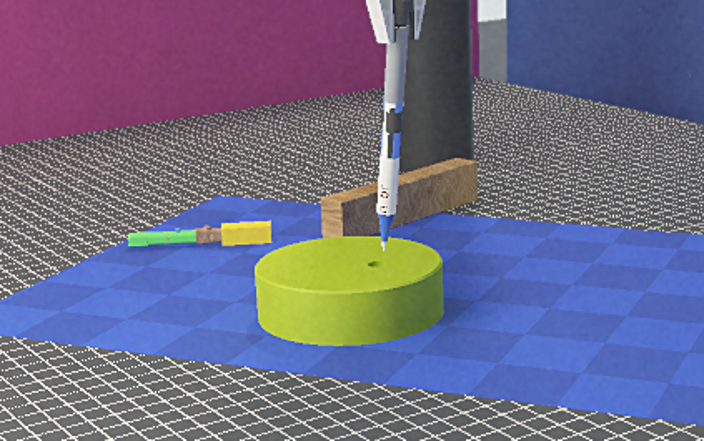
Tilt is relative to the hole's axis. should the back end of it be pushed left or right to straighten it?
left
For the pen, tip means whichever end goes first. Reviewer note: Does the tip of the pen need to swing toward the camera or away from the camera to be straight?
The tip needs to swing 9.4° toward the camera.
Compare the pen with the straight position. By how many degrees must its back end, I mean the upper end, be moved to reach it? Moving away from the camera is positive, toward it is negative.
+9.4°
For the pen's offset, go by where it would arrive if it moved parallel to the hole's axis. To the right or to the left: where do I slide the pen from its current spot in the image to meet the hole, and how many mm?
To the left, 3.4 mm
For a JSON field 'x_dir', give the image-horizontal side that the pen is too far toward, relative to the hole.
right
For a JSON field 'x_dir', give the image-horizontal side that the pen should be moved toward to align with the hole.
left
